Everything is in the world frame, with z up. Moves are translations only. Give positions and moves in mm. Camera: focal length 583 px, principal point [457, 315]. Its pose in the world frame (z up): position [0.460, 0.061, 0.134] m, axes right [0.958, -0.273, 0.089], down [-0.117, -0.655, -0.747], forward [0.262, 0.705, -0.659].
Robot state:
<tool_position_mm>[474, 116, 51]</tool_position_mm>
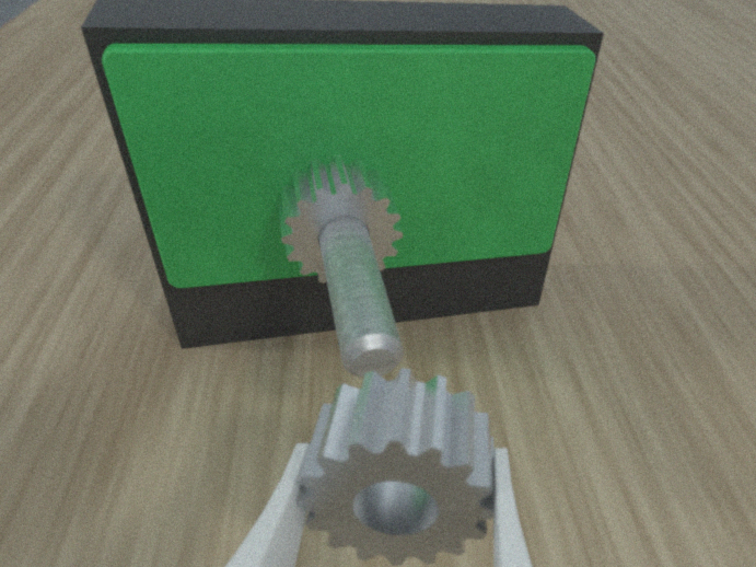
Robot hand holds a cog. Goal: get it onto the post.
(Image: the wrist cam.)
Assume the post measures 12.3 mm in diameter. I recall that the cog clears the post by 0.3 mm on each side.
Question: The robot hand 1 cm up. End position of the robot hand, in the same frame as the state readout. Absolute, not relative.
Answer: [474, 116, 61]
